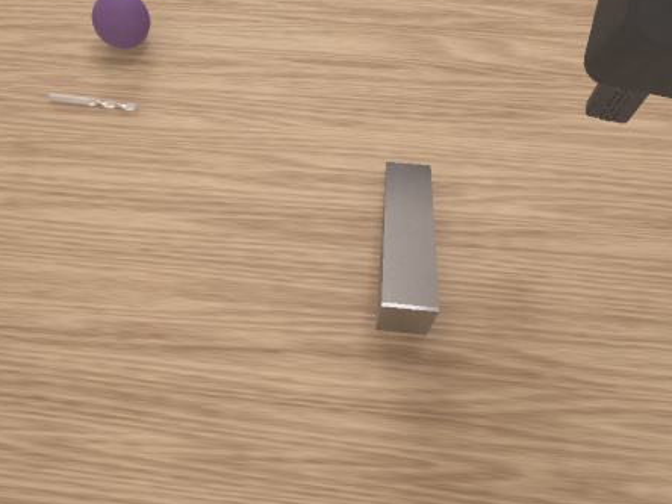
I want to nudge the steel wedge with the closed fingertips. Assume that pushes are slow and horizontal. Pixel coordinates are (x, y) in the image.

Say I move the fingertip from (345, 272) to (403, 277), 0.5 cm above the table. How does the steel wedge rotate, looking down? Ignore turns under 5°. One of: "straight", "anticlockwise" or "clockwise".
anticlockwise
